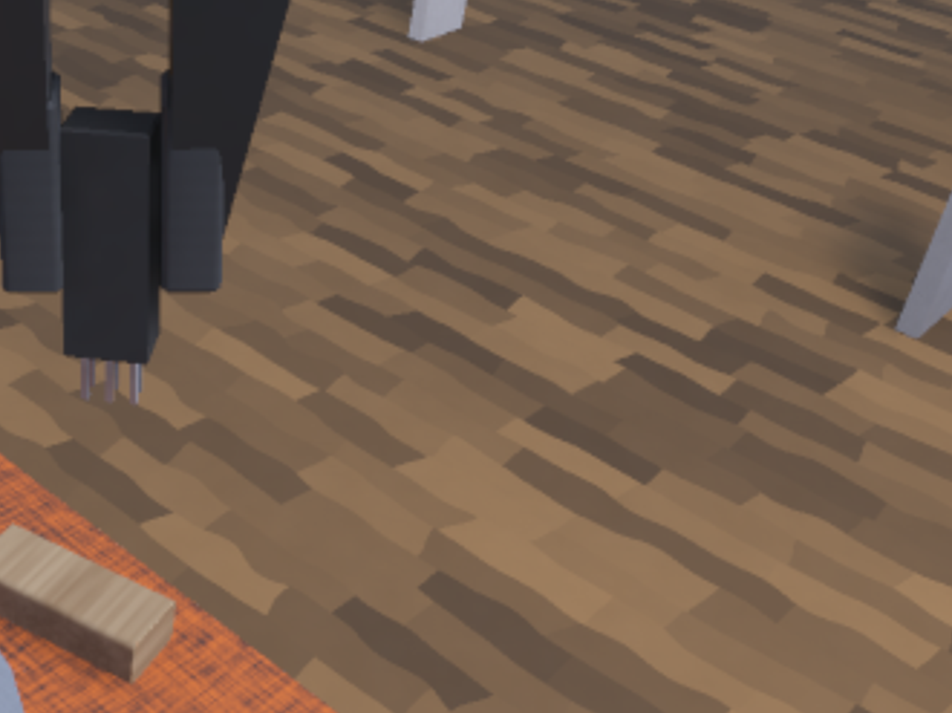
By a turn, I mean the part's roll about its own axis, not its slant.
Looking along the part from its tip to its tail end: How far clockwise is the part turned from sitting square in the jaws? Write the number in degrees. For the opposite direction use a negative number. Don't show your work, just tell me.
-13

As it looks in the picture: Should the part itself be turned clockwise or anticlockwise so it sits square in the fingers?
anticlockwise

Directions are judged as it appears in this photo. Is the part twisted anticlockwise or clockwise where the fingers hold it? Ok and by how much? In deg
clockwise, 13 degrees
